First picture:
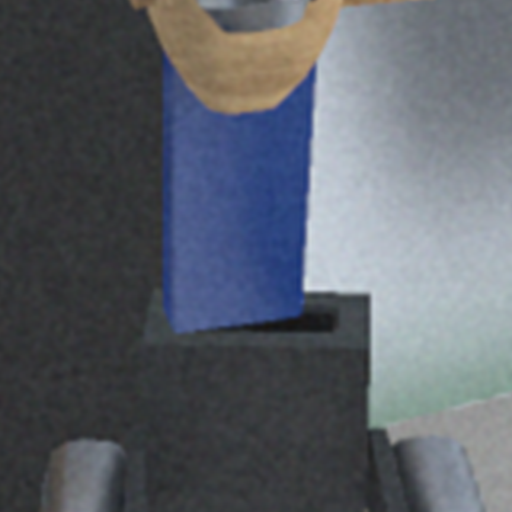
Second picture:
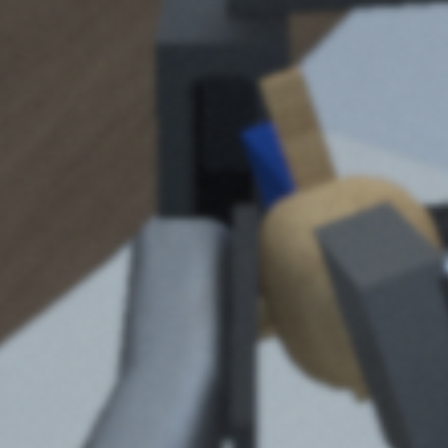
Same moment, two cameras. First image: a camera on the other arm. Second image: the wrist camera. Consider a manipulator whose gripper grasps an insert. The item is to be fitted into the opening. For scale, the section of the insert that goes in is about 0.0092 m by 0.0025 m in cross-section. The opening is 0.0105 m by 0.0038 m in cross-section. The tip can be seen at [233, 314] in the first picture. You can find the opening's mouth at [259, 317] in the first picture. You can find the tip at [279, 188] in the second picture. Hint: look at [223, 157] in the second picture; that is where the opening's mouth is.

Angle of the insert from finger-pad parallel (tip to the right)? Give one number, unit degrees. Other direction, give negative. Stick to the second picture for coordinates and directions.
-10

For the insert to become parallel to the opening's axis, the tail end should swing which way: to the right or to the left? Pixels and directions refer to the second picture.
left

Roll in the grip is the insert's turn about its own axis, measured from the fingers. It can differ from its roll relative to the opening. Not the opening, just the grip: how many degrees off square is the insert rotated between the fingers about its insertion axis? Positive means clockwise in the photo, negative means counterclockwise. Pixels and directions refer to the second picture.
-18°

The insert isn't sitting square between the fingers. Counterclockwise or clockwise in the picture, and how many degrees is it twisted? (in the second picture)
Counterclockwise, 18°

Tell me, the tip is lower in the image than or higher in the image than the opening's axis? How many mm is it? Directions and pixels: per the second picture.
lower, 2 mm

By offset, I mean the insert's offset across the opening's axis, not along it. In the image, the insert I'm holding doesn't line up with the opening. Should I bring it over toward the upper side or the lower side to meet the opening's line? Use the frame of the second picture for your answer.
upper

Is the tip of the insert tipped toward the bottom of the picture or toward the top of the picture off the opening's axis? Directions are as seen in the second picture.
down

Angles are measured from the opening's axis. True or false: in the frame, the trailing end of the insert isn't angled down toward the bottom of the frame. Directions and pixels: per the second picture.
True

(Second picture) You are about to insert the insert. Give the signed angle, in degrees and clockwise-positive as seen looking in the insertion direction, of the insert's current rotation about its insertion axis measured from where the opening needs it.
-18°

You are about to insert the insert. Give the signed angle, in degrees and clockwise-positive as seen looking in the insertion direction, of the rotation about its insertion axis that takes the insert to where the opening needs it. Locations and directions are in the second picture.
+18°
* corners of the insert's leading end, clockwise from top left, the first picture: [166, 313], [289, 296], [299, 315], [175, 333]
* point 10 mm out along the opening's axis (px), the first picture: [259, 183]
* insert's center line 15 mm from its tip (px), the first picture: [238, 118]
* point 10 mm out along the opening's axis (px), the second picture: [221, 195]
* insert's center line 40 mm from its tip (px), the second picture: [413, 356]
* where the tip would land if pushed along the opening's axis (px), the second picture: [278, 180]
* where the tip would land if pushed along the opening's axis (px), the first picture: [233, 340]
